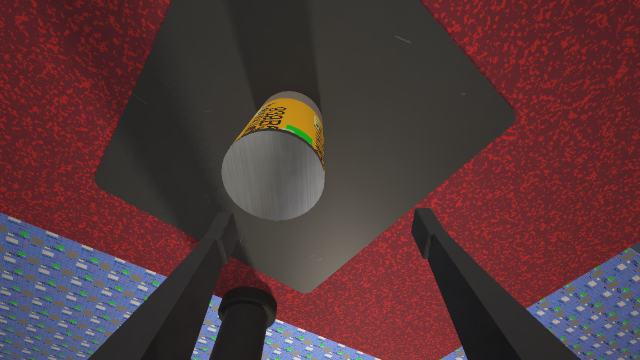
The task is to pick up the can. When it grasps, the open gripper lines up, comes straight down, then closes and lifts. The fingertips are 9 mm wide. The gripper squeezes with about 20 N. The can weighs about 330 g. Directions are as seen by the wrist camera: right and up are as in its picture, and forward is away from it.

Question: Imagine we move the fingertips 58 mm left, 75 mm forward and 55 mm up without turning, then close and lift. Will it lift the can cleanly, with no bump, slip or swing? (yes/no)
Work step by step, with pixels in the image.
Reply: Open fingertips: (185, 123) and (285, 120)
Their height above the table: 98 mm
Way in: a finger hits the can at (290, 141).
Answer: no
